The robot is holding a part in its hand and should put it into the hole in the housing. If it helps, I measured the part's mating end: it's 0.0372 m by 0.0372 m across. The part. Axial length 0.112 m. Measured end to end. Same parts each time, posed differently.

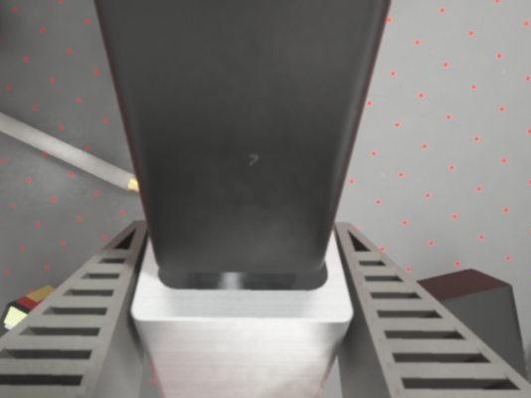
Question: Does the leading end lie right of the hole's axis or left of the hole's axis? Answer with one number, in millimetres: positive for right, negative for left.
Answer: -0.8
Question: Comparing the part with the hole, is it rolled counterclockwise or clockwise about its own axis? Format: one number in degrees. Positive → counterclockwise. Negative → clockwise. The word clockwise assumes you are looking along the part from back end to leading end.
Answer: 0

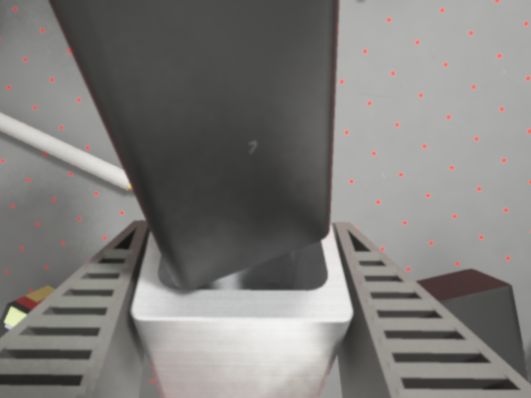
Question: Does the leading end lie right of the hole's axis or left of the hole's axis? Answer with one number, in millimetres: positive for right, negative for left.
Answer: -2.7
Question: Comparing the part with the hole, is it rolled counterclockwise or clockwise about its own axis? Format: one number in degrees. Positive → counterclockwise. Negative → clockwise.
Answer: 20

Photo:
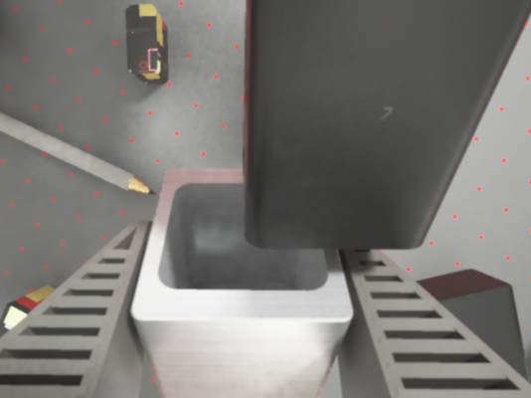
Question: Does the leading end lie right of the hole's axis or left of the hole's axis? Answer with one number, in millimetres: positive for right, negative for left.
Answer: 18.3
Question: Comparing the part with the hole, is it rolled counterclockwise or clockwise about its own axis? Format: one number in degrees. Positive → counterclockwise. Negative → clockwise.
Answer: 1

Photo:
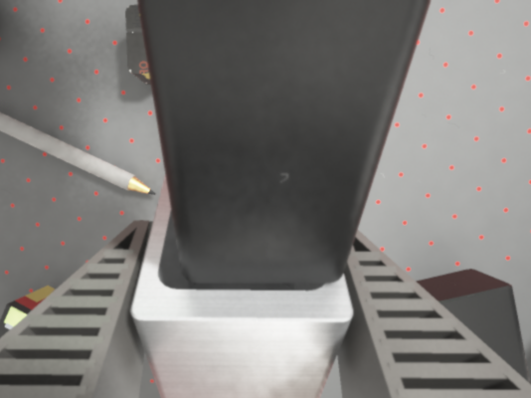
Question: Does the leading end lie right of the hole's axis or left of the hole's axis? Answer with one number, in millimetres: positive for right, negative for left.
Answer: 4.2
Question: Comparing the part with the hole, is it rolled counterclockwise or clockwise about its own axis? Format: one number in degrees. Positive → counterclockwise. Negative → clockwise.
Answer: 1

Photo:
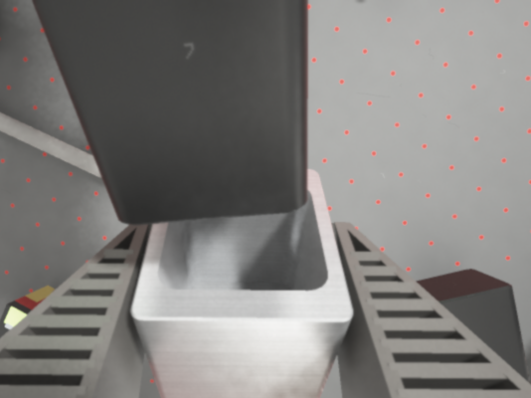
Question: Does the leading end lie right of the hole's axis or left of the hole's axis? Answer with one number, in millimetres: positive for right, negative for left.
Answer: -6.2
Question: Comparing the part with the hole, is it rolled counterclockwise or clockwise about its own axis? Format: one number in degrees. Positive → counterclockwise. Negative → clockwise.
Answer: 0
